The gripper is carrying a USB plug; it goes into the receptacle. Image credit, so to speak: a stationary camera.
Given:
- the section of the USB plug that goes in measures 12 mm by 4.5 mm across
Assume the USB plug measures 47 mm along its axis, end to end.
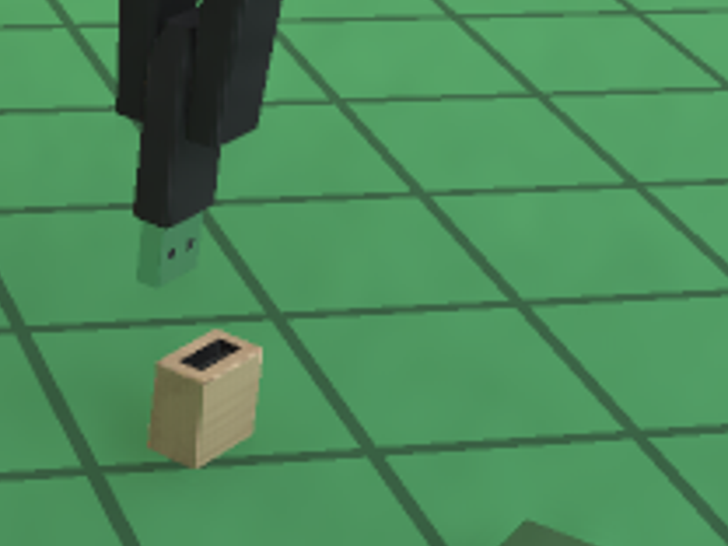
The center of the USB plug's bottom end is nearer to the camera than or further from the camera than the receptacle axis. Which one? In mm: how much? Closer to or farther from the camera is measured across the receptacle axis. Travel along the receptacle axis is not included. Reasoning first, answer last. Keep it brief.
Tip at [166, 274], receptacle at [210, 354]
Gap along the axis ≈ 17.4 mm
Pushed straight in, it lands at [156, 364]
Its miss has a component of 16.2 px nearer to the camera
Scale that way ≈ 2.73 px/mm
Offset = 16.2 / 2.73 = 5.9 mm
Final answer: nearer, 5.9 mm
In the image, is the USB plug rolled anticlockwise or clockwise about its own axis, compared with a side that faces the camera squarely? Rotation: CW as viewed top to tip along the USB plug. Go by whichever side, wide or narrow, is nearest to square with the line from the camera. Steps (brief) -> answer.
Across its tip, its midline runs from [155, 270] to [177, 279]
Square to the camera, that would run from [153, 273] to [179, 276]
So it's rolled about 33° clockwise
Final answer: clockwise
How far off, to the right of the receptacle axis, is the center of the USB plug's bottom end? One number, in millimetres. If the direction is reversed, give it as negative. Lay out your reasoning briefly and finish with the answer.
Tip at [166, 274], receptacle at [210, 354]
Gap along the axis ≈ 17.4 mm
Pushed straight in, it lands at [156, 364]
Its miss has a component of 52.2 px to the left
Scale that way ≈ 5.8 px/mm
Offset = 52.2 / 5.8 = 9.0 mm
Final answer: -9.0
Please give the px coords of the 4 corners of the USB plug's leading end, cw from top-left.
[135, 281], [176, 259], [197, 268], [156, 290]
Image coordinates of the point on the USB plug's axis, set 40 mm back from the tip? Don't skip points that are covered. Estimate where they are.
[190, 55]
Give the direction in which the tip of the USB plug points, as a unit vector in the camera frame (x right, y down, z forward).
[-0.07, 0.90, 0.42]
